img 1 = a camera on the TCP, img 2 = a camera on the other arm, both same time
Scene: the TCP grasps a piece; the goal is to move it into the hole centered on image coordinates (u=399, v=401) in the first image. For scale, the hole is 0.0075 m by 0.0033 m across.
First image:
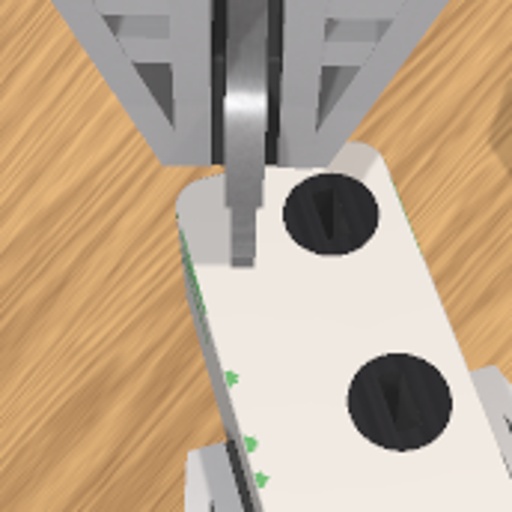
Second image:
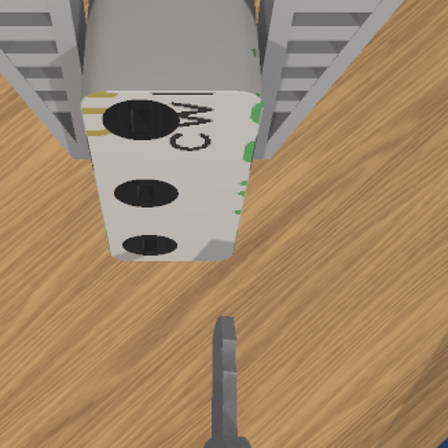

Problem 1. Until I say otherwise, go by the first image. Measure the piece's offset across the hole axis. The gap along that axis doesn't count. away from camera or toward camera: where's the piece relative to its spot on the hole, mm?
away from camera, 7.2 mm

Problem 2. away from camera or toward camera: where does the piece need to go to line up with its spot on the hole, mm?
toward camera, 7.2 mm

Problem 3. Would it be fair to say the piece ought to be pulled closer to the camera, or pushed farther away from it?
pulled

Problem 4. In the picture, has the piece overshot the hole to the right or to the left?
It has overshot to the left.

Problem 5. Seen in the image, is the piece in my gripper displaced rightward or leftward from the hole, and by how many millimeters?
Leftward, 19.2 mm

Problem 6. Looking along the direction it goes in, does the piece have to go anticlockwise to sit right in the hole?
Yes

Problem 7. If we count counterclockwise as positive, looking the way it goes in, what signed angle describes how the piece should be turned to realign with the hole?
17°

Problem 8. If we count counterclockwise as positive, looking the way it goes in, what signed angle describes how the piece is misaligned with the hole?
-17°

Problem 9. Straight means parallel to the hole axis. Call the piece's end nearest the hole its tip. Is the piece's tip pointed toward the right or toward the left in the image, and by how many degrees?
Toward the left, 2°

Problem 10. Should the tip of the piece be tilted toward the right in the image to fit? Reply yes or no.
yes

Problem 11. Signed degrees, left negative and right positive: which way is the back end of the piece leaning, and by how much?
+2°
